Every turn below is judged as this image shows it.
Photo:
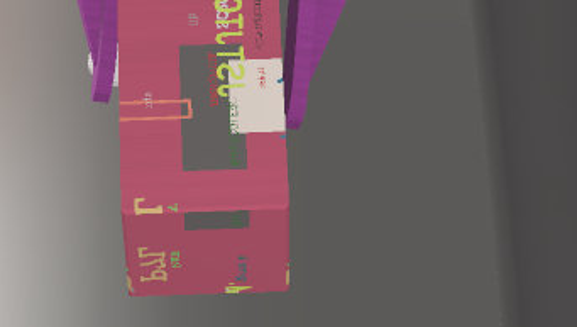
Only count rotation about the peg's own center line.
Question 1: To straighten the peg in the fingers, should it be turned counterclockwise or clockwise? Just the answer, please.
Clockwise
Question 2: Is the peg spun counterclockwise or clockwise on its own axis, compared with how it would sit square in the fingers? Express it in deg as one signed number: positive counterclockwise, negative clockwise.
11
